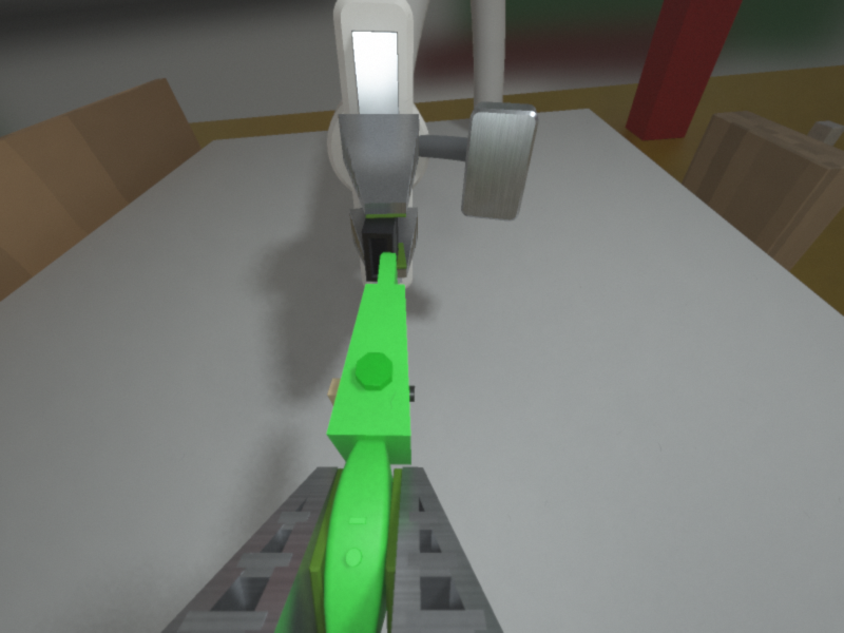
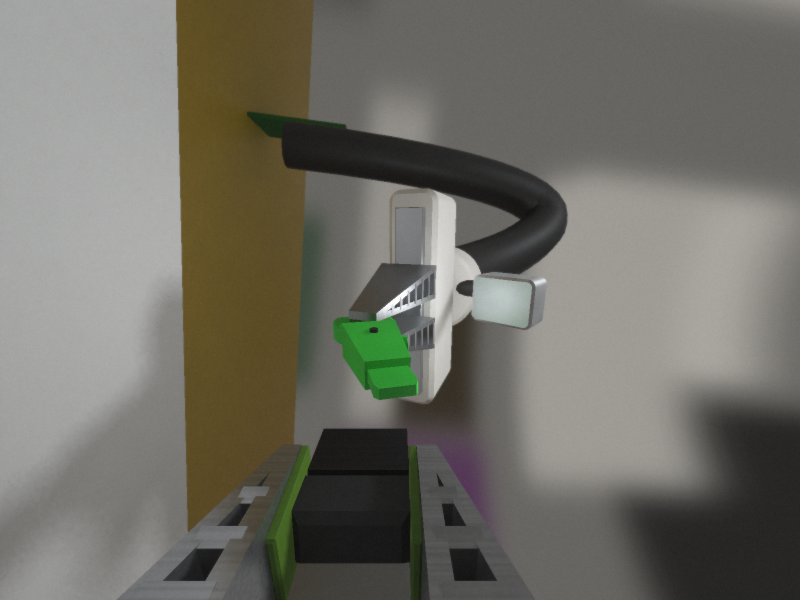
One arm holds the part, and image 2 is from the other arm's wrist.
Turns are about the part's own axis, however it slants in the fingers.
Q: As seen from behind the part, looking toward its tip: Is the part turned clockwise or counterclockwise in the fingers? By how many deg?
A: 0 degrees
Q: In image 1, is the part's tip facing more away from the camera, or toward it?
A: away
